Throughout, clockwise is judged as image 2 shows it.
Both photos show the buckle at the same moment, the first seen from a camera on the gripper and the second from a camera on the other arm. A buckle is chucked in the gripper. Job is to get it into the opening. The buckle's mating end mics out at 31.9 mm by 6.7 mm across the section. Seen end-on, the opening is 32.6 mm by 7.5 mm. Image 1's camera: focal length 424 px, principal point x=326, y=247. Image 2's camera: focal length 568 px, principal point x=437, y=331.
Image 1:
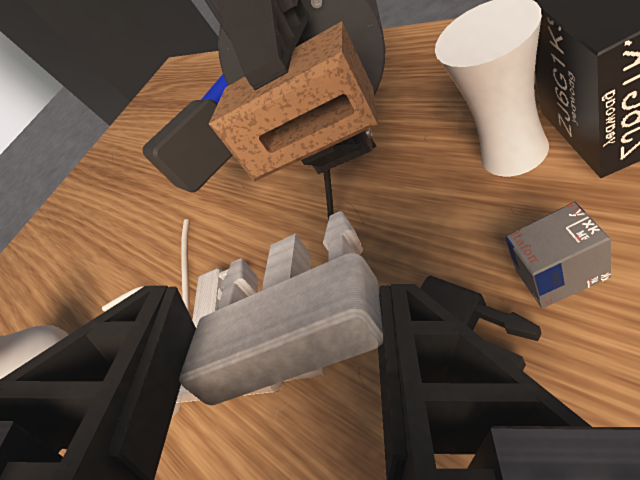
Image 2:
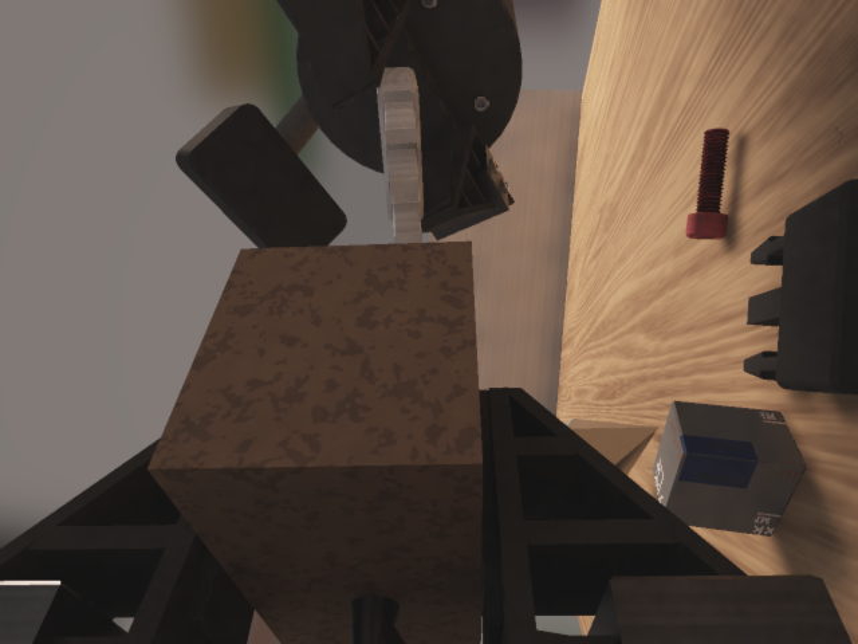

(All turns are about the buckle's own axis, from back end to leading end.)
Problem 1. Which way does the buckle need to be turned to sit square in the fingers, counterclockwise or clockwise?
counterclockwise
